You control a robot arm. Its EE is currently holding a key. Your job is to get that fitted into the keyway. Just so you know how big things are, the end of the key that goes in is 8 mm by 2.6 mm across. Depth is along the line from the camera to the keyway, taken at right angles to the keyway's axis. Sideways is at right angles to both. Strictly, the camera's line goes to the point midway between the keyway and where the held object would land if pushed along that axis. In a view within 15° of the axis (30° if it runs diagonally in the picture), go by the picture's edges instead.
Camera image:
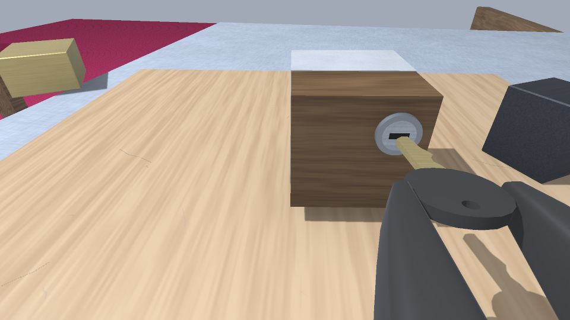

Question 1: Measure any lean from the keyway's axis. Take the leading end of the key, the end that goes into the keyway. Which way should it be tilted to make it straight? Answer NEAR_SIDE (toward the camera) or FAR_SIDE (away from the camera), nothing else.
NEAR_SIDE
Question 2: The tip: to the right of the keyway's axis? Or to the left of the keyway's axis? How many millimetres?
Right, 0.9 mm
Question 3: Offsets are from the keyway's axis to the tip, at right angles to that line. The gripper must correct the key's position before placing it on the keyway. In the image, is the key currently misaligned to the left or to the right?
To the right
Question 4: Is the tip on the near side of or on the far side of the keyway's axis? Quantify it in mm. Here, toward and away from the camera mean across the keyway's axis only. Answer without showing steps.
Near side, 0.3 mm
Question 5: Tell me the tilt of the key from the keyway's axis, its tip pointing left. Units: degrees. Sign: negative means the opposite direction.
4
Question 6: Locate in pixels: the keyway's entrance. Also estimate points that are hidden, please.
(399, 136)
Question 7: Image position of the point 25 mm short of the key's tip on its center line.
(428, 166)
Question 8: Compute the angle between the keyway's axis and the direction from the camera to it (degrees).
34°
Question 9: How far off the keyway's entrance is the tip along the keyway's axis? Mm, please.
4.2 mm
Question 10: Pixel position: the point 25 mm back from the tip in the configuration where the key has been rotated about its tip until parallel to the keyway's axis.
(427, 177)
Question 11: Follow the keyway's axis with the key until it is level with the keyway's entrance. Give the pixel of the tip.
(400, 134)
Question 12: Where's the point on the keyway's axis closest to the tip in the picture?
(402, 141)
